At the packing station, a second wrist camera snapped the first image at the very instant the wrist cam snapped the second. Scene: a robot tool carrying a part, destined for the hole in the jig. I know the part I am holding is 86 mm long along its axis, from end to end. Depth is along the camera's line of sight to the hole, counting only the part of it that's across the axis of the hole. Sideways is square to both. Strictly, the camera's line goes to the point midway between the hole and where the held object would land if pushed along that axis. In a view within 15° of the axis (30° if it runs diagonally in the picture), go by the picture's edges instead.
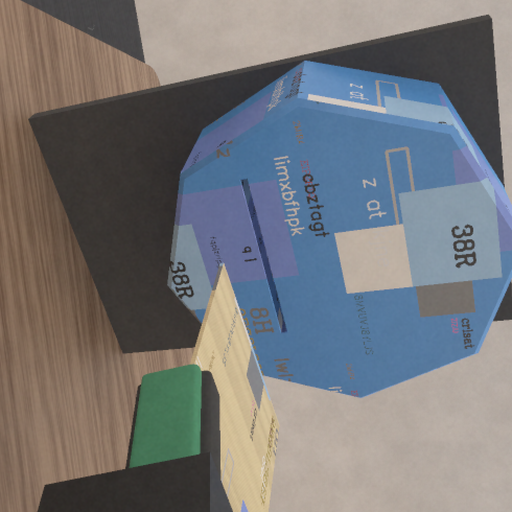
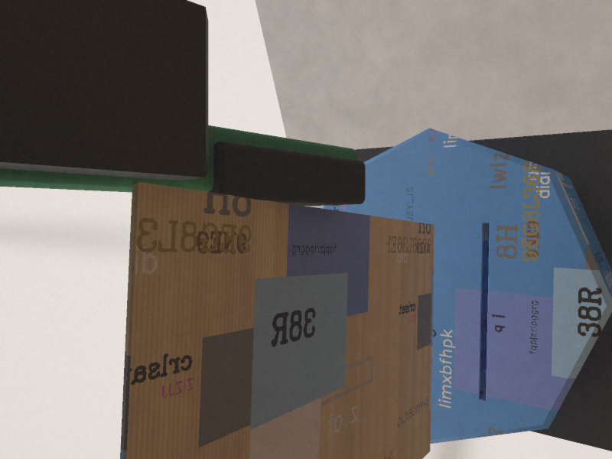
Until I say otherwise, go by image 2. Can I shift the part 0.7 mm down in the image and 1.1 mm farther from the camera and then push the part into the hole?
No. That move goes the wrong way. Tilt the part's rear end 3° farther from the camera, pivoting on its tip. Move the part 0.7 mm down in the image and 1.1 mm closer to the camera. Then guide it straight in.
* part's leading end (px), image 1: [252, 349]
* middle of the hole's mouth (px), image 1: [265, 260]
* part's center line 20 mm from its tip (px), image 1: [239, 412]
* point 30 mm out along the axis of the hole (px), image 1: [252, 322]
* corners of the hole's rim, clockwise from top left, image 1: [241, 181], [247, 180], [286, 330], [280, 331]
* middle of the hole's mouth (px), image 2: [484, 311]
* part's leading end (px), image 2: [430, 336]
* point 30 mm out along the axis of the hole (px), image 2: [452, 328]
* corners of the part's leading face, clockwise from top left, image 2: [431, 230], [434, 230], [430, 445], [427, 444]
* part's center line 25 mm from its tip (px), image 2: [387, 354]
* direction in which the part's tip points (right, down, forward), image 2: [0.56, 0.05, 0.82]
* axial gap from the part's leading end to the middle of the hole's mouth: 41.4 mm
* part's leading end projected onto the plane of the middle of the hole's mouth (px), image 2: [479, 311]
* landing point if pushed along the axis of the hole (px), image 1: [269, 260]
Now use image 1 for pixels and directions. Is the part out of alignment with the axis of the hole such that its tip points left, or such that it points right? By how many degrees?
0°
